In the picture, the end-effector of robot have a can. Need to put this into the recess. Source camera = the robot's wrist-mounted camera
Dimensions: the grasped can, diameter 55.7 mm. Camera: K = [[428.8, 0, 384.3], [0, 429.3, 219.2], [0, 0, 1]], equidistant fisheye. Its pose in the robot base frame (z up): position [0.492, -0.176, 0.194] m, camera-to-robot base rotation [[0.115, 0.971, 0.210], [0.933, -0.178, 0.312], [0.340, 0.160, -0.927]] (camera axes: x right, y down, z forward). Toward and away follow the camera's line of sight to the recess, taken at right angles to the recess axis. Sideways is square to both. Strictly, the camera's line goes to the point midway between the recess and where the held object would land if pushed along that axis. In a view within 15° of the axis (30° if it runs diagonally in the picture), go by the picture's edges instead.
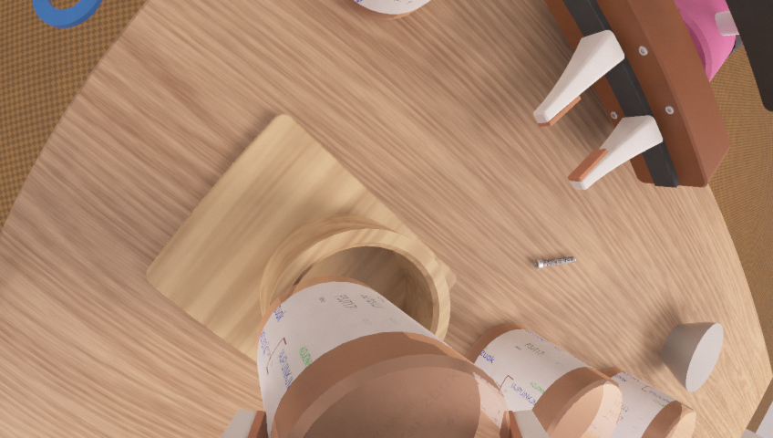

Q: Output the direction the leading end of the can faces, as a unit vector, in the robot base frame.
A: [0.08, 0.00, -1.00]
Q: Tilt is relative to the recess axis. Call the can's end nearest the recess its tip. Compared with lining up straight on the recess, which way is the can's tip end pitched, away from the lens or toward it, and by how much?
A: Away from the lens, 4°
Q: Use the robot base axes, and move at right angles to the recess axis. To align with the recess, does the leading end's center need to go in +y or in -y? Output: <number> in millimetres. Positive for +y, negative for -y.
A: +16.6
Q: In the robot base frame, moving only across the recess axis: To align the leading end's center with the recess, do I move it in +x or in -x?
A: -x
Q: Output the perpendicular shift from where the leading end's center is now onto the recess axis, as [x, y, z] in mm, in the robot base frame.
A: [-2.6, 16.6, 0.0]
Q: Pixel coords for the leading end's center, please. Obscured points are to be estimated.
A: x=327, y=344
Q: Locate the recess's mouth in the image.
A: x=364, y=324
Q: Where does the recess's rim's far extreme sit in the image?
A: x=397, y=377
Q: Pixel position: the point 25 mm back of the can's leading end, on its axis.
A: x=343, y=371
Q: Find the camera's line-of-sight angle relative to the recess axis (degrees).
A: 29
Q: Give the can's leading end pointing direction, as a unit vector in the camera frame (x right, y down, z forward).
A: [-0.33, -0.08, 0.94]
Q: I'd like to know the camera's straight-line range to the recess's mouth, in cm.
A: 17.3 cm
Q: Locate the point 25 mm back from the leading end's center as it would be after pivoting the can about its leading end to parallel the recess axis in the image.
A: x=344, y=376
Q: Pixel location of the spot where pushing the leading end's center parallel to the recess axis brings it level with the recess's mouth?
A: x=325, y=339
